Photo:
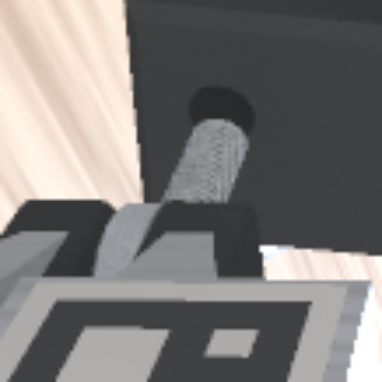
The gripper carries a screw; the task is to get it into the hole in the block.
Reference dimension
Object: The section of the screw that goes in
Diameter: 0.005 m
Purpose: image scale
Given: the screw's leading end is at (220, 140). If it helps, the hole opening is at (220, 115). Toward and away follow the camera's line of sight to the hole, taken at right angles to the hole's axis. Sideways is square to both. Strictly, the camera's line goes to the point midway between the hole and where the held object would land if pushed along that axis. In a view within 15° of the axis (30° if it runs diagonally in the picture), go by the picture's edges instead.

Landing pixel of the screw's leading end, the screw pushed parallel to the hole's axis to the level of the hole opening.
(233, 112)
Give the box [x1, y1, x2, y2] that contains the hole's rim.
[188, 87, 253, 143]
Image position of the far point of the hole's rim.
(209, 139)
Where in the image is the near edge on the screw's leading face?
(229, 120)
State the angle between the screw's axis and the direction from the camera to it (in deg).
40
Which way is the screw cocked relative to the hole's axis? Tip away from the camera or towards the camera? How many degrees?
2° towards
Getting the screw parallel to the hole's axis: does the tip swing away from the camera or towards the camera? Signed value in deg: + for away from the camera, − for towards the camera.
+2
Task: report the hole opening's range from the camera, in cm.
12.3 cm
